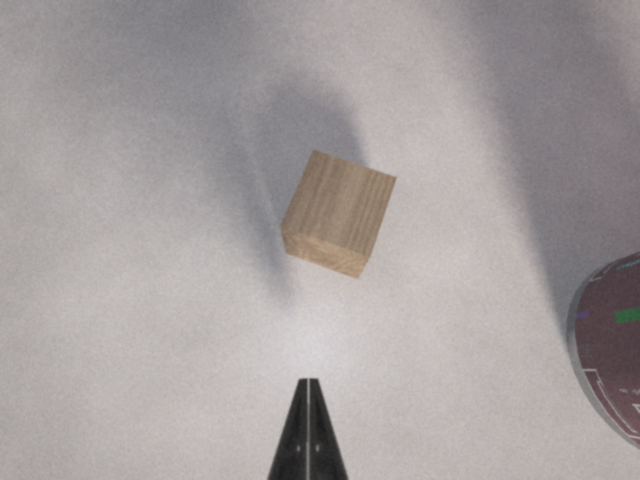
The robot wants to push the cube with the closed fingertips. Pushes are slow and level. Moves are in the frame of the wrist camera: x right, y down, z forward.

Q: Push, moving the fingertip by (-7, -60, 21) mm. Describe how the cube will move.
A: It slides, and turns clockwise by about 40° (seen from above).

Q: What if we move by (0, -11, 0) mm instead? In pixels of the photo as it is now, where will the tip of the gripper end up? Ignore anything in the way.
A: (308, 358)

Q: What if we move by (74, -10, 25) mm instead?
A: (520, 338)
